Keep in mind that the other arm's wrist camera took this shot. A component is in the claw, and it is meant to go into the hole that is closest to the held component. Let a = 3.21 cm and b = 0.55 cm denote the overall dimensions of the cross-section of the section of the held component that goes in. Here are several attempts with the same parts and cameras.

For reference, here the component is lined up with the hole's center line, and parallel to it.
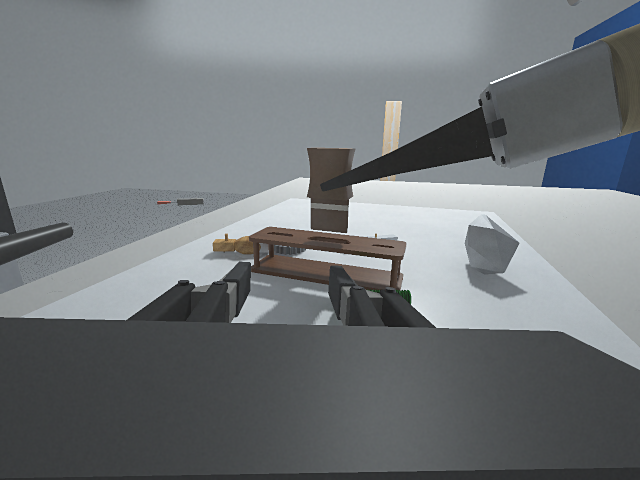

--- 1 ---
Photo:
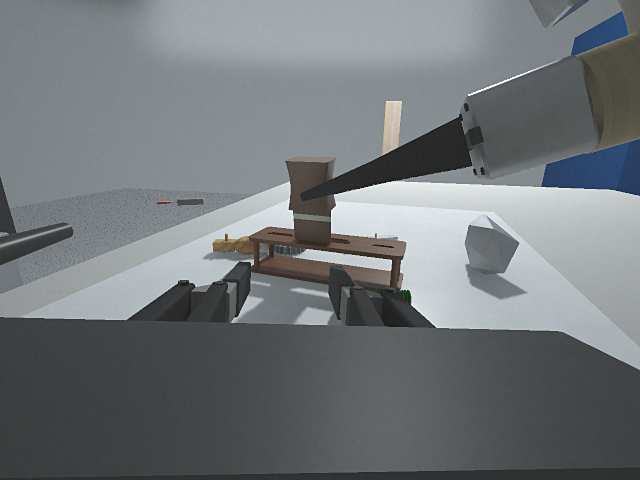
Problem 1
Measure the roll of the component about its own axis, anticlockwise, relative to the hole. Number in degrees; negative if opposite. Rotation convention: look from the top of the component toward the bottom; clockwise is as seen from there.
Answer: 0
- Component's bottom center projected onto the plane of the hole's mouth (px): (313, 240)
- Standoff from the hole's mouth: 0.5 mm

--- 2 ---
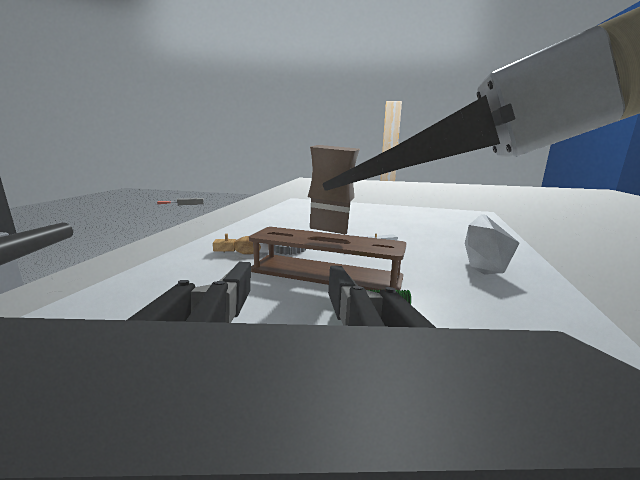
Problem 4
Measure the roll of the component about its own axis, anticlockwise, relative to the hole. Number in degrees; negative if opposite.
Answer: 2
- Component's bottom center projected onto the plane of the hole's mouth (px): (328, 240)
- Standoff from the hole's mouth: 8.7 mm

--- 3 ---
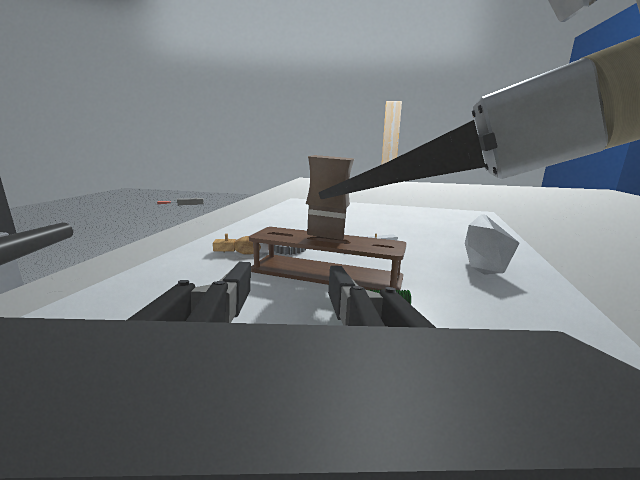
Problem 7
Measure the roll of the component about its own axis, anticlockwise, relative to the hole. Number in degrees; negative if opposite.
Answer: 5
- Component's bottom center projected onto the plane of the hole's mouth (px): (325, 237)
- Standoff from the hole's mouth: 1.0 mm

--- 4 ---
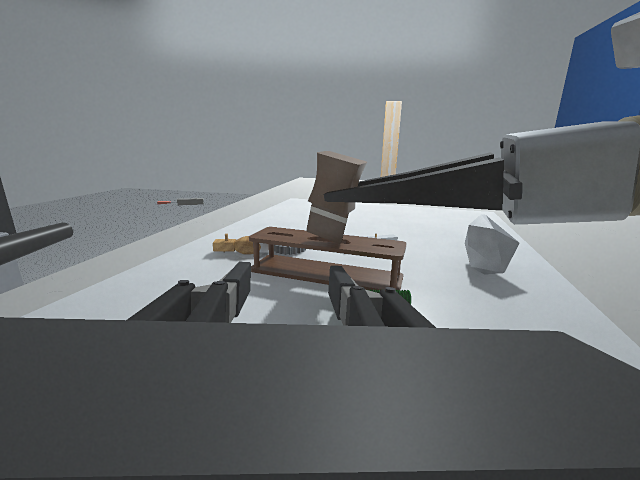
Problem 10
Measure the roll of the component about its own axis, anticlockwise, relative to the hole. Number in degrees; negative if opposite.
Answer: -5
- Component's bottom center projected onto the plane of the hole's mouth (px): (324, 241)
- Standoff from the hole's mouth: 3.6 mm

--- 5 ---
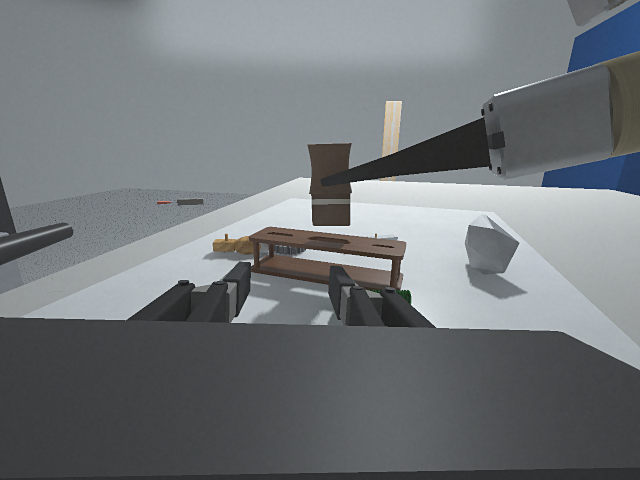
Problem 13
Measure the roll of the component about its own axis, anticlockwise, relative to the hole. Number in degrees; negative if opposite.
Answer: 14
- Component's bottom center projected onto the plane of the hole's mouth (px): (331, 237)
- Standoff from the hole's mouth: 11.3 mm

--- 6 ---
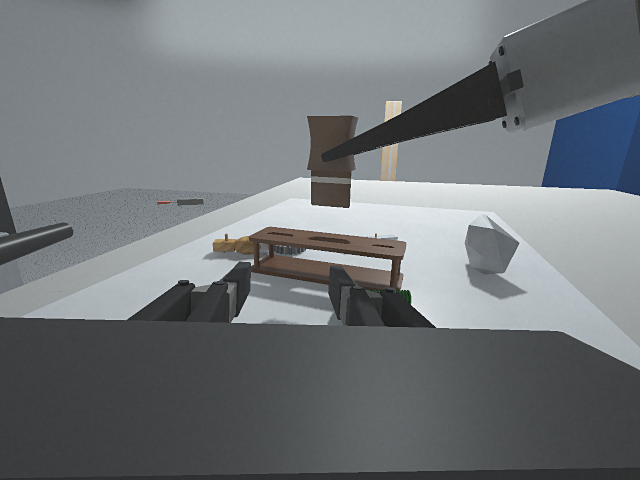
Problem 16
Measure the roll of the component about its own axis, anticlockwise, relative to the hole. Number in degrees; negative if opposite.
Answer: 0
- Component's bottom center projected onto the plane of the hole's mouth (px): (329, 242)
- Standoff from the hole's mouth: 29.9 mm

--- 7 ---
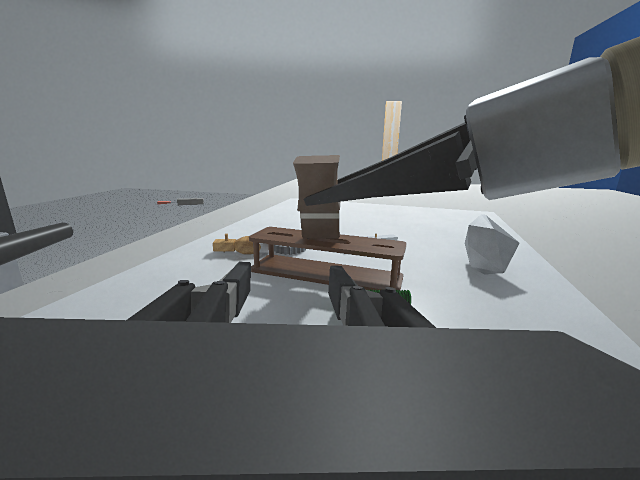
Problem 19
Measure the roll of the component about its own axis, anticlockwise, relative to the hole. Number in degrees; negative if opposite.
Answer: 14
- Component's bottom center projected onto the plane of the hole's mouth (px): (321, 238)
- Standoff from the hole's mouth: 1.3 mm
